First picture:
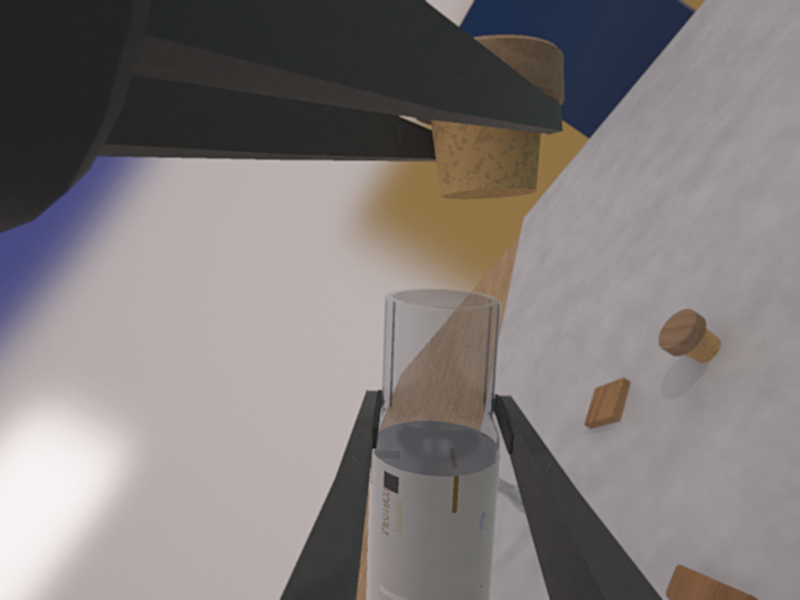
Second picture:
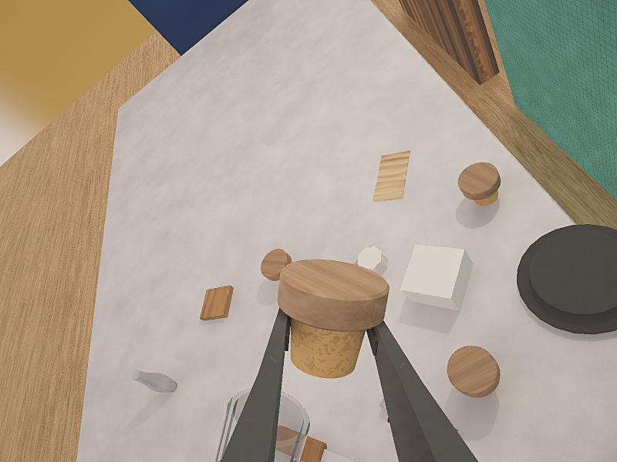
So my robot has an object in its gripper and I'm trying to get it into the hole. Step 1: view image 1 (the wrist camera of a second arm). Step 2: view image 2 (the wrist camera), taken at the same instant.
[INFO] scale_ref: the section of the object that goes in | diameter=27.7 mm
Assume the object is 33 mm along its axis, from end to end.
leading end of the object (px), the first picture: x=488, y=194
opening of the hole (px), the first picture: x=442, y=297
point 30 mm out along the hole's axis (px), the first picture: x=447, y=191
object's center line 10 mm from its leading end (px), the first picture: x=487, y=155
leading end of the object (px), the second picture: x=322, y=359
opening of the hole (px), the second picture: x=269, y=414
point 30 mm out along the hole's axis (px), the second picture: x=286, y=347
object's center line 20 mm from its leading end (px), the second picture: x=330, y=310
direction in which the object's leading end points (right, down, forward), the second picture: [-0.12, 0.96, 0.24]
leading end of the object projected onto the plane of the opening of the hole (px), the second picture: x=303, y=424
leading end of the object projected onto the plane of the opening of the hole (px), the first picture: x=481, y=305

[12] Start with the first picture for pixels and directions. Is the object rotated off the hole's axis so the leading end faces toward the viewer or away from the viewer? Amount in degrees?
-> toward, 5°

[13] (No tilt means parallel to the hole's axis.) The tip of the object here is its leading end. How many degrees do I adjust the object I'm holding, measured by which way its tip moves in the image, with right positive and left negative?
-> -5°

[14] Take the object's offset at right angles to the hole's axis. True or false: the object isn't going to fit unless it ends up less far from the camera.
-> False

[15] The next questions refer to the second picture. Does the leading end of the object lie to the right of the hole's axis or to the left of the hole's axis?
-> right

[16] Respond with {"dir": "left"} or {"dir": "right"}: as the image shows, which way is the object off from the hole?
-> {"dir": "right"}
